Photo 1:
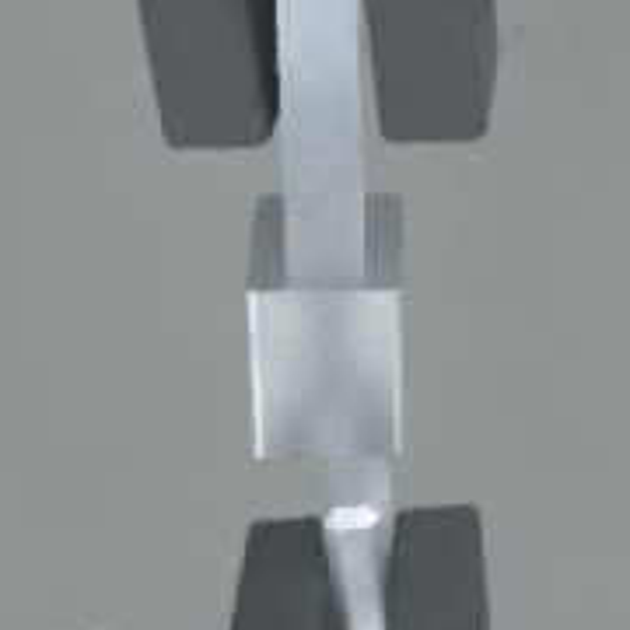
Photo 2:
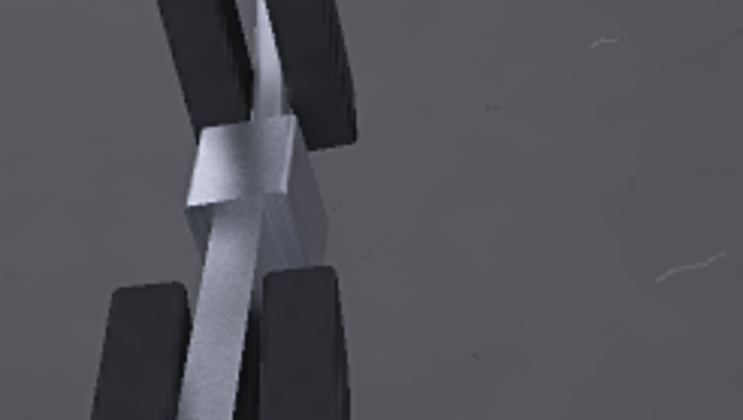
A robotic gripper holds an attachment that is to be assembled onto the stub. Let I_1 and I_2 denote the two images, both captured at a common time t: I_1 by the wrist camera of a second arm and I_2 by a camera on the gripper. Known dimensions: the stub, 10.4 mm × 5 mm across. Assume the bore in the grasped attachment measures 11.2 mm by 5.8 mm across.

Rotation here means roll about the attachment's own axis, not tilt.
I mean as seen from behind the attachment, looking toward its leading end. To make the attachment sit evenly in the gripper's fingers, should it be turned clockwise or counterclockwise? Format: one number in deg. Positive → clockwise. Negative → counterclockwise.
8
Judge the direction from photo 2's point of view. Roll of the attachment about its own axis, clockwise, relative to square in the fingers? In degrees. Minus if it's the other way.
-8
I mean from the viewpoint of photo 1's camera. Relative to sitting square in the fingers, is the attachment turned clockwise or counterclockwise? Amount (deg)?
counterclockwise, 8°
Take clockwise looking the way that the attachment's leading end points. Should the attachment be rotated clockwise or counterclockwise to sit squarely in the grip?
clockwise
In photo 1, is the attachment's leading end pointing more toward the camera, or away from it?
away
